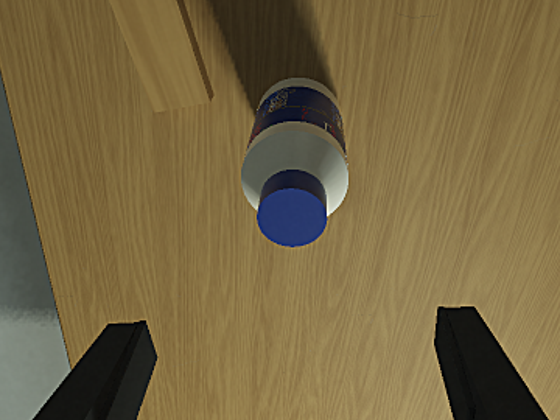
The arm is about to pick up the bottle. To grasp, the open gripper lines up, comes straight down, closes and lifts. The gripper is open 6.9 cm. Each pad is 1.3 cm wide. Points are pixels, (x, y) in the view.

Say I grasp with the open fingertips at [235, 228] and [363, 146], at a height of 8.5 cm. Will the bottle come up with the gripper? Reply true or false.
true
